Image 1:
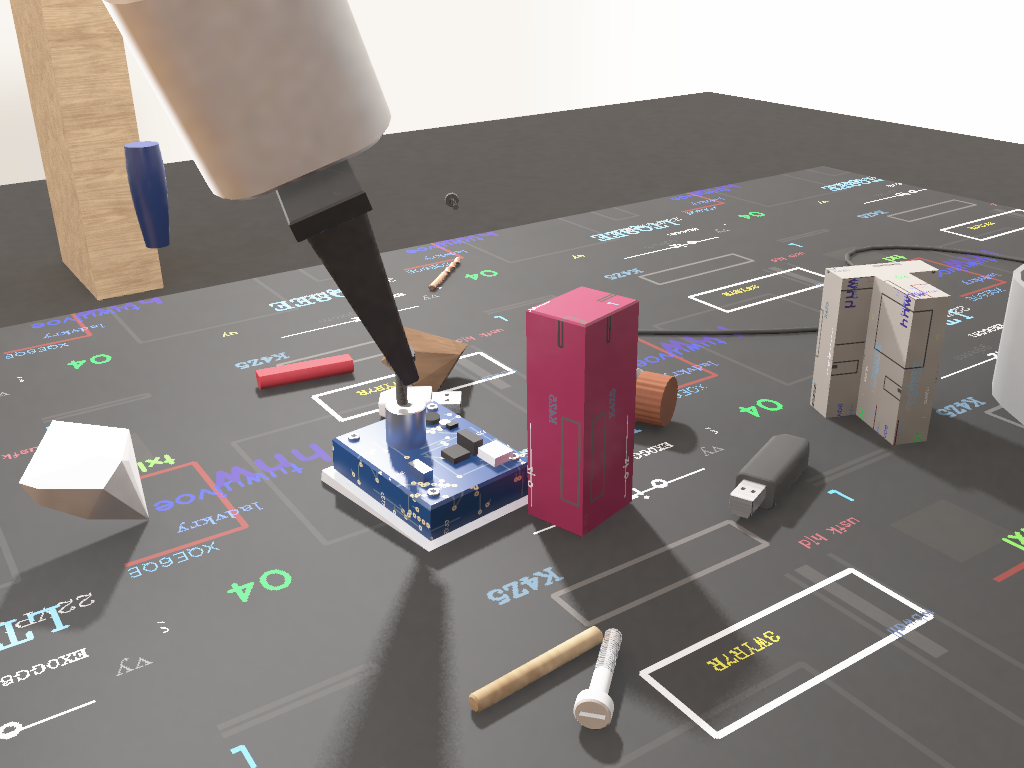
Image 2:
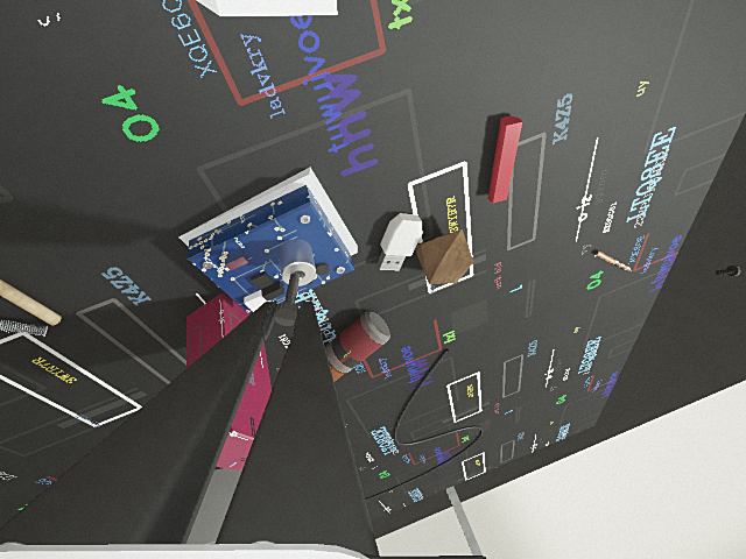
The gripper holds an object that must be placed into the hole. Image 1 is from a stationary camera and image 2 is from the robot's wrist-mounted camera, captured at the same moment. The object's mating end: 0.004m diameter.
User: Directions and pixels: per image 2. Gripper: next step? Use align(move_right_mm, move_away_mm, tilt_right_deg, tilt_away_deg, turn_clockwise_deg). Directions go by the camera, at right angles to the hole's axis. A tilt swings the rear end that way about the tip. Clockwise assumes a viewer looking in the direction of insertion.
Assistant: align(1.5, 1.6, 14, 4, 0)
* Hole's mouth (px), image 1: x=405, y=404
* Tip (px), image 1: x=402, y=402
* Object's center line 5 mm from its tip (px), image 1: x=401, y=391
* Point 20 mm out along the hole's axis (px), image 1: x=404, y=351
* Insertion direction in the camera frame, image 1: [-0.03, 0.89, 0.46]
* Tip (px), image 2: x=295, y=275
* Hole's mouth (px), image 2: x=299, y=275
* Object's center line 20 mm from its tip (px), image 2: x=287, y=313
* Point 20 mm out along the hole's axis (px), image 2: x=305, y=313
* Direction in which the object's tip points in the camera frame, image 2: [0.00, -0.67, 0.74]
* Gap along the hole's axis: 1.7 mm
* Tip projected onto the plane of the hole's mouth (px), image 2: x=294, y=272
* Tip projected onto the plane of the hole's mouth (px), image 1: x=402, y=406
